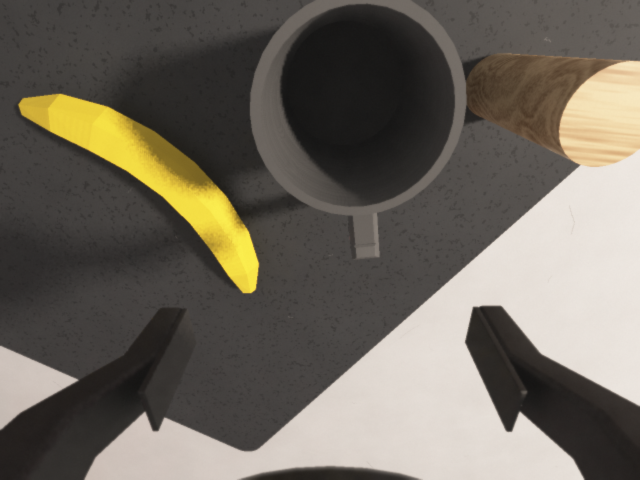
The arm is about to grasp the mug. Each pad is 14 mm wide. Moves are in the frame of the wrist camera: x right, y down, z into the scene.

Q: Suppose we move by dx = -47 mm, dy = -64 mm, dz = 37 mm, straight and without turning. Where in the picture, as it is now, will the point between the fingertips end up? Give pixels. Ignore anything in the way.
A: (211, 147)

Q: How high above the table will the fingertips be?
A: 70 mm

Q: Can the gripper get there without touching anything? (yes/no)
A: no
